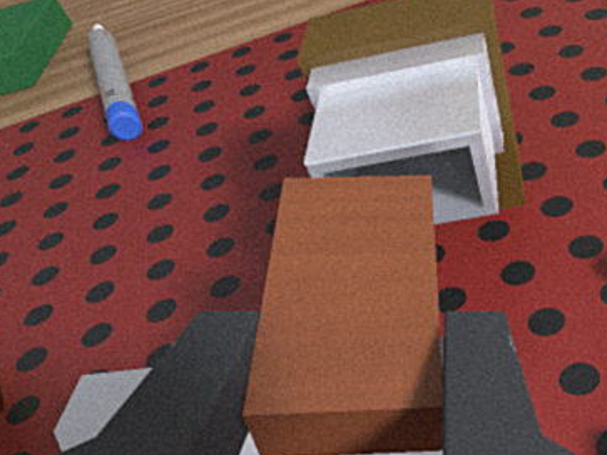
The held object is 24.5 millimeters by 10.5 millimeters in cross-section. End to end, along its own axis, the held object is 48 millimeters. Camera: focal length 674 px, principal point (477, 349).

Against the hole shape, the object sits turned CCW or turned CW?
CW

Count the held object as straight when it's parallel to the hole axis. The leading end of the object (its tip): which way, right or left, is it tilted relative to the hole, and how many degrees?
Left, 3°

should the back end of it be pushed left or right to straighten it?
left

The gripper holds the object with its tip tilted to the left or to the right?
The tip is tilted to the left.

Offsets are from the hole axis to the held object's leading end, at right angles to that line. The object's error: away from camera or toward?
Toward the camera.

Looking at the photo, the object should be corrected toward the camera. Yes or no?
No

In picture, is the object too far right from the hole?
No
